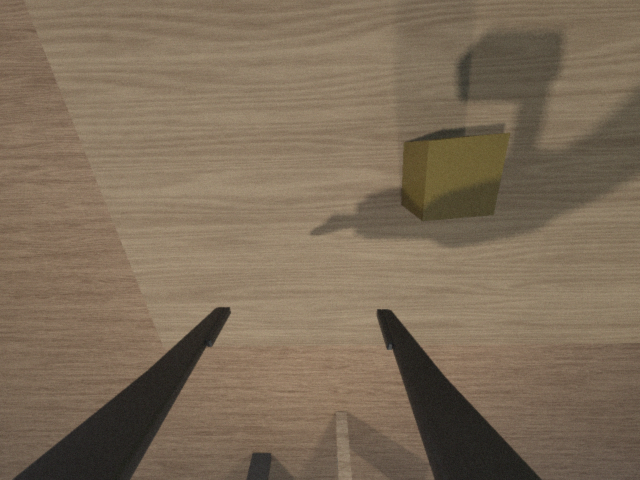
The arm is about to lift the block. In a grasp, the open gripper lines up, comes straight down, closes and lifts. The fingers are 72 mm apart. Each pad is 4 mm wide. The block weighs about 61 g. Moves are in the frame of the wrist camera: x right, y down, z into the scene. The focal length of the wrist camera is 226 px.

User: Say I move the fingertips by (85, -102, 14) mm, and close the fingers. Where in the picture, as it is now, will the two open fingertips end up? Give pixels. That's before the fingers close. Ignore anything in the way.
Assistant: (393, 119) and (524, 119)

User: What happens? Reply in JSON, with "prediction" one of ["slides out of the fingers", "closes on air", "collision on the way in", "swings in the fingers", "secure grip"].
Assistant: {"prediction": "closes on air"}

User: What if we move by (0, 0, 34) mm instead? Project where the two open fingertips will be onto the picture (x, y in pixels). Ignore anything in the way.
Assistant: (251, 293) and (363, 294)

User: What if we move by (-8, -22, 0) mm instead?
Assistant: (215, 265) and (360, 267)

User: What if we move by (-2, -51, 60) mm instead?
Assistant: (259, 218) and (353, 219)

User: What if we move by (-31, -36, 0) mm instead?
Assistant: (168, 238) and (313, 239)

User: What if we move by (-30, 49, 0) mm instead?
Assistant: (170, 408) and (314, 411)

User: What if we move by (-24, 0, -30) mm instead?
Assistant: (133, 334) and (331, 338)

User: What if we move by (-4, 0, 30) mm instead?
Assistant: (242, 295) and (357, 296)

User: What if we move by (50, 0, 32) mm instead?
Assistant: (328, 294) and (441, 295)
